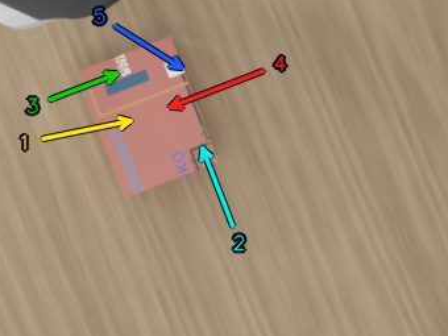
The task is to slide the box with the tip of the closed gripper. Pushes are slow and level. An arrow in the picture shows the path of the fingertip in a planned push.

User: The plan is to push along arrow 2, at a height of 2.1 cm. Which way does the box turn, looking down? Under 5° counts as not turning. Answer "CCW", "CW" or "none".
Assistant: CCW
